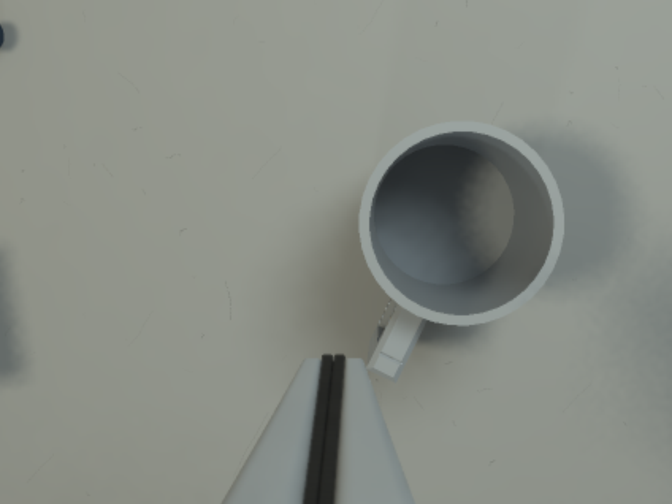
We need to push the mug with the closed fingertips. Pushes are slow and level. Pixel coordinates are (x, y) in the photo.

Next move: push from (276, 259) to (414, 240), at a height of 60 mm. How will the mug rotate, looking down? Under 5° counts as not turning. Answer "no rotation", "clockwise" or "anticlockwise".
no rotation
